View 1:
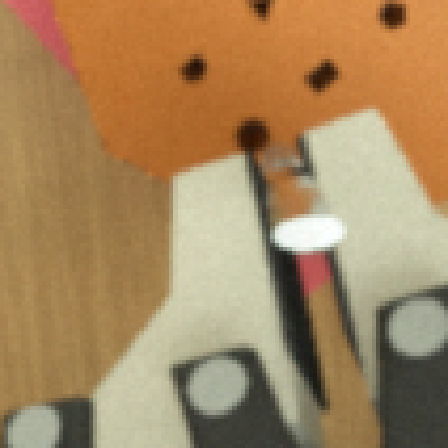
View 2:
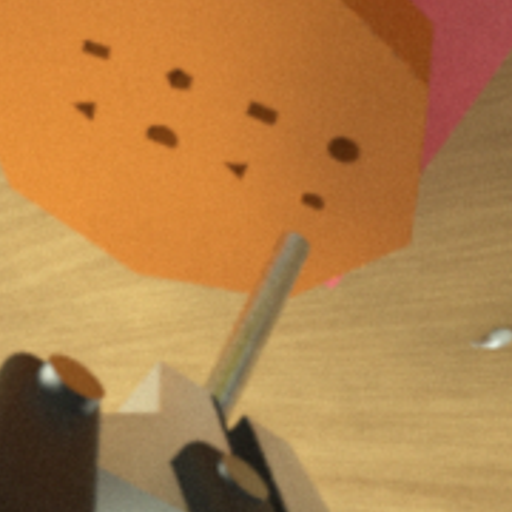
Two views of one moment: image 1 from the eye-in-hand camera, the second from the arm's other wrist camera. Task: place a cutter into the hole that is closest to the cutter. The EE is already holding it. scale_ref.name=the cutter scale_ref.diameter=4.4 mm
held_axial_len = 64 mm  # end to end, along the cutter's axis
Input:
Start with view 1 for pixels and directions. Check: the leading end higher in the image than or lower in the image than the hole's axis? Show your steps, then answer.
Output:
Leading end at (280, 161), hole at (252, 136)
Gap along the axis ≈ 22.4 mm
Pushed straight in, it lands at (278, 127)
Its miss has a component of 10.1 px up in the image
Scale that way ≈ 6.89 px/mm
Offset = 10.1 / 6.89 = 1.5 mm
Answer: Higher
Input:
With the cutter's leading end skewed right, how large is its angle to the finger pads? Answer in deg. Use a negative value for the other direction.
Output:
-6
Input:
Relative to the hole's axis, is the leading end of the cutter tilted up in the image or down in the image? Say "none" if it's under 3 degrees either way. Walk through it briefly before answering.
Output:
Leading end at (280, 161)
50 mm back along its center line: (298, 207)
If it were straight, that would be at (284, 299)
The difference has a component of 91.1 px up in the image
At about 12.56 px/mm, that's 91.1 / 12.56 = 7.3 mm
Its rear end leans asin(7.3 / 50) = 8° that way, so its leading end points down in the image
Answer: Down
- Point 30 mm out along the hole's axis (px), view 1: (248, 185)
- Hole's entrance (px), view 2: (343, 150)
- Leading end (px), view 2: (295, 241)
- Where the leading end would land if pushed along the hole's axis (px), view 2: (325, 133)
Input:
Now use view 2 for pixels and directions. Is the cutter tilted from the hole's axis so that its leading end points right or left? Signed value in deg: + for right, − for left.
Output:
7
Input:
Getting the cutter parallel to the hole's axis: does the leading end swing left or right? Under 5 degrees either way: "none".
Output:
Left
